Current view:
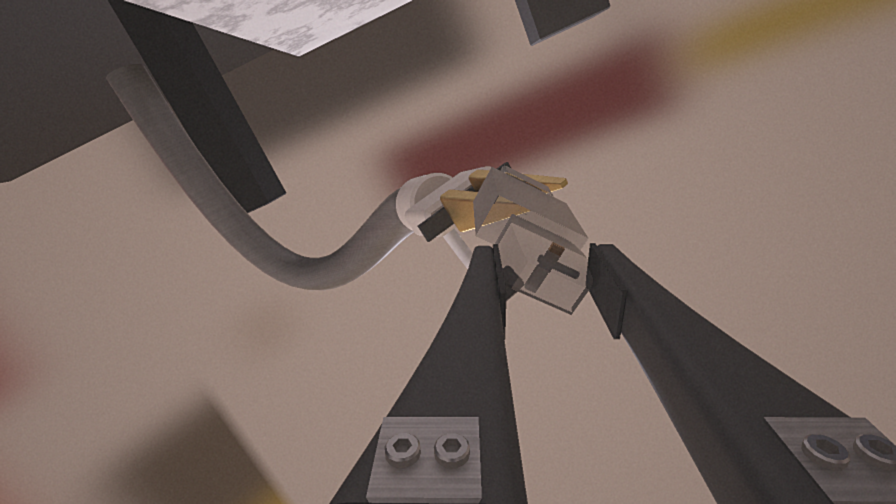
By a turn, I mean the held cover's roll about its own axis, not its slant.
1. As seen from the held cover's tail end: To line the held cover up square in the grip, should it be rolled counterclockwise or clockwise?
Counterclockwise
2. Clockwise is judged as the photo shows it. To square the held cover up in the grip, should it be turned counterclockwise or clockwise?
Counterclockwise
